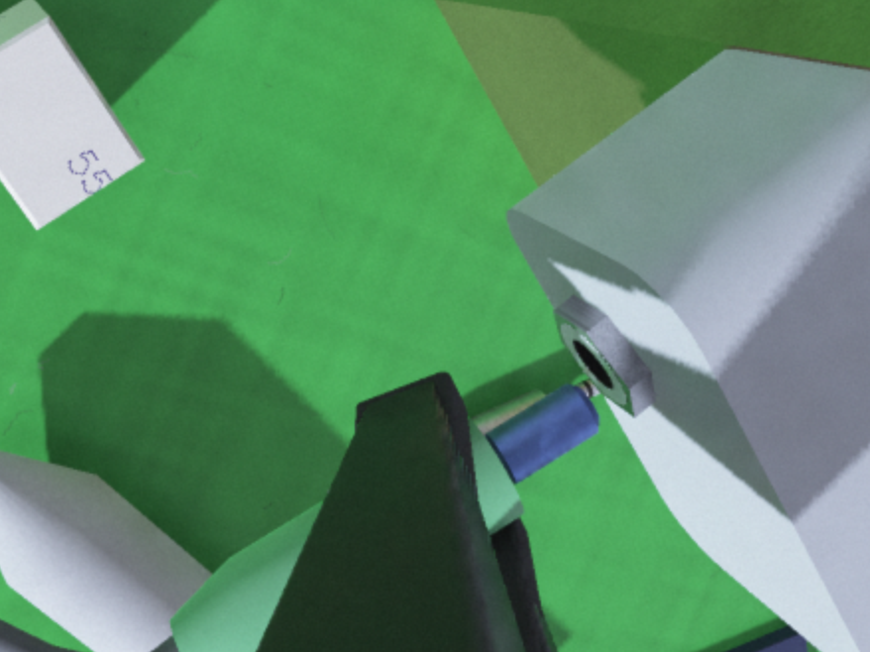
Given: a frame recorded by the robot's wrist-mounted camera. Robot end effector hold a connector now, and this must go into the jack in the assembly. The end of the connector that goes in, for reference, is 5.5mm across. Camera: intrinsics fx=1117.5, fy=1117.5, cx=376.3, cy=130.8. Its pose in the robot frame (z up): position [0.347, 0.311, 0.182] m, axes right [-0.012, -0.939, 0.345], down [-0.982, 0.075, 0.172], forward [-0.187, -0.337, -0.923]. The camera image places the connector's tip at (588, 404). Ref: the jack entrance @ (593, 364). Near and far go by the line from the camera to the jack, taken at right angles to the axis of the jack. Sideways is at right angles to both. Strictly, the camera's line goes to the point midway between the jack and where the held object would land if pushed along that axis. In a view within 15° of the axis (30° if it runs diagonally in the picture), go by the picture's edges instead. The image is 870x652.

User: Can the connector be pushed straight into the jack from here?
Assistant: No. Tilt the connector's tail end 6° down in the image, pivoting on its tip. Shift the connector 3 mm up in the image and 4 mm away from the camera. Then slide it straight in.
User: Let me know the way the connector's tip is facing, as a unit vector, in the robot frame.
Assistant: [0.42, -0.90, 0.05]
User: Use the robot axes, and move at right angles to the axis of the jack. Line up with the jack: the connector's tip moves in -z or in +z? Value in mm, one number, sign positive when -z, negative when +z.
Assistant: 5
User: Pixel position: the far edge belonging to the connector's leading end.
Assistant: (584, 406)
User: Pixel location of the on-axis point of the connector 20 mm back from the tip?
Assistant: (413, 513)
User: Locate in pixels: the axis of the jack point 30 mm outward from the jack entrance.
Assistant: (356, 551)
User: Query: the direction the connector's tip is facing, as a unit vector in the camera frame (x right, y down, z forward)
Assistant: [0.86, -0.47, 0.18]
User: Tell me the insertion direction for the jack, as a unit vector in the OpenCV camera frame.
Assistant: [0.80, -0.56, 0.19]
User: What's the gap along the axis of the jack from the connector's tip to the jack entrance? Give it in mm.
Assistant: 4 mm
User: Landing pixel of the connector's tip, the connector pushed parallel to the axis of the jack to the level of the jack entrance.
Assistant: (617, 380)
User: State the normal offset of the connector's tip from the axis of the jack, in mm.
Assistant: 5
